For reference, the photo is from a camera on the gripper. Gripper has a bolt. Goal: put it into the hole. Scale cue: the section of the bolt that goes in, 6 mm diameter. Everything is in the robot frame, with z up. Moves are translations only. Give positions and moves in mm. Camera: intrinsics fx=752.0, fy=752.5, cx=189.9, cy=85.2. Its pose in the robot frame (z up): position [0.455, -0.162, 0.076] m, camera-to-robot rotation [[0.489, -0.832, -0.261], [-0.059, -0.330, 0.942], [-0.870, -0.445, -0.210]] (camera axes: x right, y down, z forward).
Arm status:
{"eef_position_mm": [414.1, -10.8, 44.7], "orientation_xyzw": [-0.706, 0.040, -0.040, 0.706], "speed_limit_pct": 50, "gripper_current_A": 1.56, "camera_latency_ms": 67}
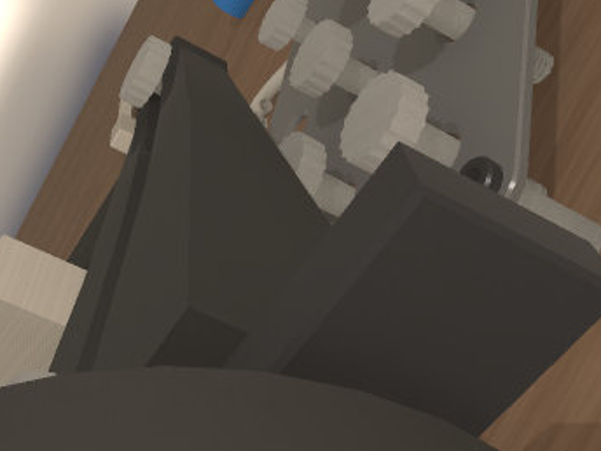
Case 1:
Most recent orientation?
[-0.706, 0.040, -0.040, 0.706]
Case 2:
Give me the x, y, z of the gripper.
[414.1, -10.8, 44.7]
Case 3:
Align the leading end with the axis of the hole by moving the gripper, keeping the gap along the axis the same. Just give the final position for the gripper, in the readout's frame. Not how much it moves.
[416.8, -6.4, 44.7]
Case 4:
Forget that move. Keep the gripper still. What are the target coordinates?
[414.1, -10.8, 44.7]
